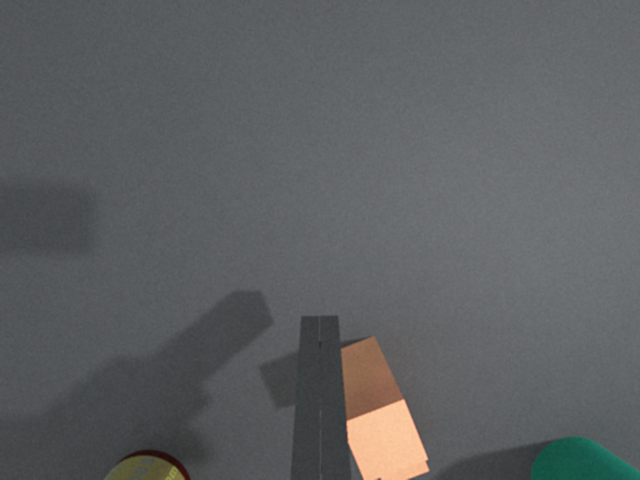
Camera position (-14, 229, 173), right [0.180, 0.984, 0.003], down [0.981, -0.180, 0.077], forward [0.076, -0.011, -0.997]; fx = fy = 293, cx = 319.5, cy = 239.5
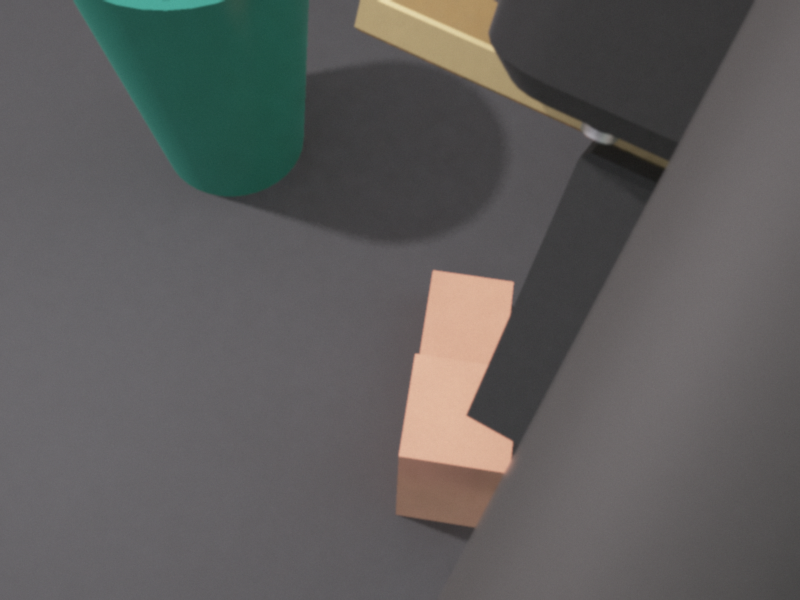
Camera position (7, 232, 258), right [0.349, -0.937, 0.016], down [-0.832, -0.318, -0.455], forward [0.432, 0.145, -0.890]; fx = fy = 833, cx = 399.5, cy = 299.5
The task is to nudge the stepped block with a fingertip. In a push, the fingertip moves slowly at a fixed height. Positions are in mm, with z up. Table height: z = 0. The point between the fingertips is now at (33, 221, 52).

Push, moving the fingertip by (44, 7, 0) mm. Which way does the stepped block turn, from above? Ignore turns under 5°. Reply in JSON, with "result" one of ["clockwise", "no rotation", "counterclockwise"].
{"result": "counterclockwise"}

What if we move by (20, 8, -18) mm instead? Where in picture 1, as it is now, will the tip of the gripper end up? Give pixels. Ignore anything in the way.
(343, 354)

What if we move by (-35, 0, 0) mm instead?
(304, 250)
